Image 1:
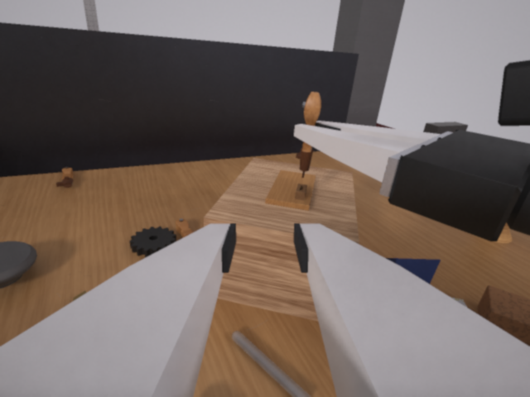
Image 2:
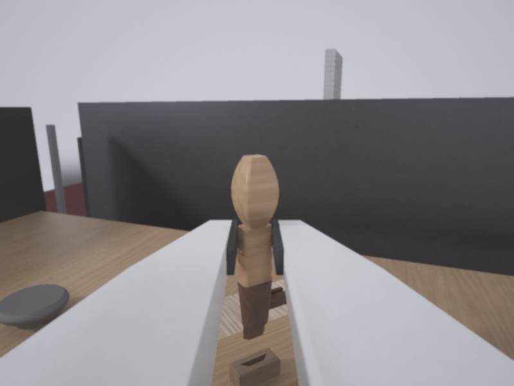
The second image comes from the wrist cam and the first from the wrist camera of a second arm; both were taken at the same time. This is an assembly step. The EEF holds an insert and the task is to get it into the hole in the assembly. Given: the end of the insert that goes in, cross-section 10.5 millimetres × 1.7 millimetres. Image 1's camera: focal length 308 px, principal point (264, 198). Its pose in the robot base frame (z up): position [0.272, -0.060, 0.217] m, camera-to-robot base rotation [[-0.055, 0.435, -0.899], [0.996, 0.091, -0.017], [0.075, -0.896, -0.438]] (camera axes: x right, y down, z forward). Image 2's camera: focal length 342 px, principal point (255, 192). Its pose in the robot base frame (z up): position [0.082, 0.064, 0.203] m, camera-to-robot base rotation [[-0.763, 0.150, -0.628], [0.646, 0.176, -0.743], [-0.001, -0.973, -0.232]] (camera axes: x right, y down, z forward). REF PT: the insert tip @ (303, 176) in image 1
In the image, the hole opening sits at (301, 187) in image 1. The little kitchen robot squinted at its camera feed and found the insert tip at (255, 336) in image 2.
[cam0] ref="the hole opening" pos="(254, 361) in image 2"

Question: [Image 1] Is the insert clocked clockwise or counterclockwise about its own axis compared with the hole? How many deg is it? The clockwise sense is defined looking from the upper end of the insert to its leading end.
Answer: 0.0°
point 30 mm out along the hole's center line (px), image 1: (305, 158)
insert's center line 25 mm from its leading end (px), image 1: (306, 150)
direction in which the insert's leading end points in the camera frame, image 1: [-0.07, 0.90, 0.44]
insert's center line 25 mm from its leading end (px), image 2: (255, 281)
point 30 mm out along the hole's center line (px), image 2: (254, 297)
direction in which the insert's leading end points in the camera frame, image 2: [0.00, 0.97, 0.23]
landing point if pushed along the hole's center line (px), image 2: (255, 360)
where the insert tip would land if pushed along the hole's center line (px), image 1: (301, 187)
